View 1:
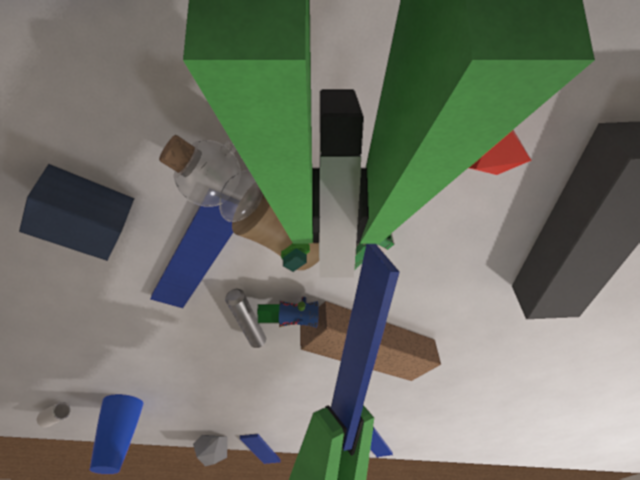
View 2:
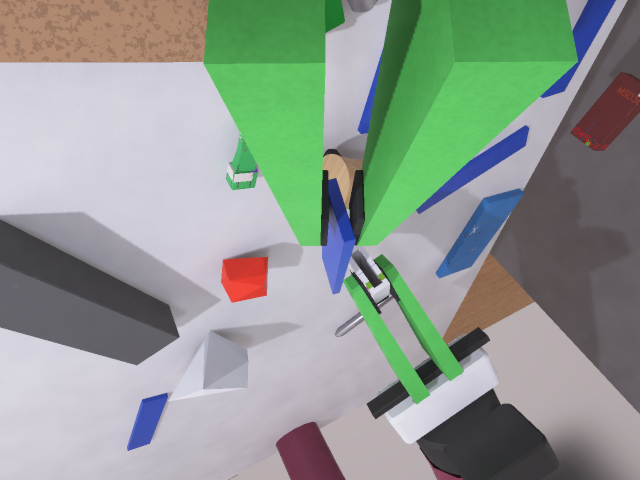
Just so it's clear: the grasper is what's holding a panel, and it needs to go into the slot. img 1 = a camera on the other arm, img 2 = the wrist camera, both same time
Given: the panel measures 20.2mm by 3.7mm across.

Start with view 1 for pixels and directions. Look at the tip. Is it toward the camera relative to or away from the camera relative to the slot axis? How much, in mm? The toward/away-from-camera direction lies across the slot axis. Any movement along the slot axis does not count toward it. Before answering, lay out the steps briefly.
View 1: tip at (382, 256), slot at (334, 253)
View 2: tip at (330, 275), slot at (366, 268)
Let g be the gap along the axis, d the offset away from view 1's camera, and s the offset to the right in view 1
s ≈ 16.5 mm
In view 1 it looks 0.5 mm out along the axis: 0.83 g - 0.56 d + 0.04 s = 0.5
In view 2 it looks 0.2 mm out along the axis: 0.21 g + 0.84 d - 0.5 s = 0.2
Solving: g = 5.6 mm, d = 8.6 mm
Answer: away, 8.6 mm
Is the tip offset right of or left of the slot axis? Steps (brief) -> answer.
Tip at (382, 256), slot at (334, 253)
Gap along the axis ≈ 5.7 mm
Pushed straight in, it lands at (383, 242)
Its miss has a component of 48.1 px right
Scale that way ≈ 2.91 px/mm
Offset = 48.1 / 2.91 = 16.5 mm
Answer: right
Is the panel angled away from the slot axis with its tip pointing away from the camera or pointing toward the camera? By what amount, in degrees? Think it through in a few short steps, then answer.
Tip at (382, 256)
50 mm back along its center line: (357, 358)
If it were straight, that would be at (372, 352)
The difference has a component of 8.2 px toward the camera
At about 1.8 px/mm, that's 8.2 / 1.8 = 4.6 mm
Its tail end leans asin(4.6 / 50) = 5° that way, so its tip points away from the camera
Answer: away, 5°
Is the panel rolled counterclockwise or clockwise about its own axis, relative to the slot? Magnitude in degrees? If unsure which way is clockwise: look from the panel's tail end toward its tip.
clockwise, 17°
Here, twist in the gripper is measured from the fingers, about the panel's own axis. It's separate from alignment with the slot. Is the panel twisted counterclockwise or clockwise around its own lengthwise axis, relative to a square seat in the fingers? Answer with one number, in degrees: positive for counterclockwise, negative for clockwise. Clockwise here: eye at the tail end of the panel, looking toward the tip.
16
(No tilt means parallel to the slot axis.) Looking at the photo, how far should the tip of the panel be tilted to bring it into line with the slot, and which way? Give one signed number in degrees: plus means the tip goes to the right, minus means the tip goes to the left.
-7°
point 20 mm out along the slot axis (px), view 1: (333, 298)
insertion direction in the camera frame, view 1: [0.00, -0.83, -0.55]
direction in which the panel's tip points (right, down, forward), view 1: [0.13, -0.87, -0.48]
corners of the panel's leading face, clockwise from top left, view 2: (321, 257), (328, 255), (339, 292), (332, 294)
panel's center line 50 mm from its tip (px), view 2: (334, 250)
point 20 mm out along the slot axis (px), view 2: (364, 259)
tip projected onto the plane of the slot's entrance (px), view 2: (332, 277)
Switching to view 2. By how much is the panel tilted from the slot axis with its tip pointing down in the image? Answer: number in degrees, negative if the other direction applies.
1
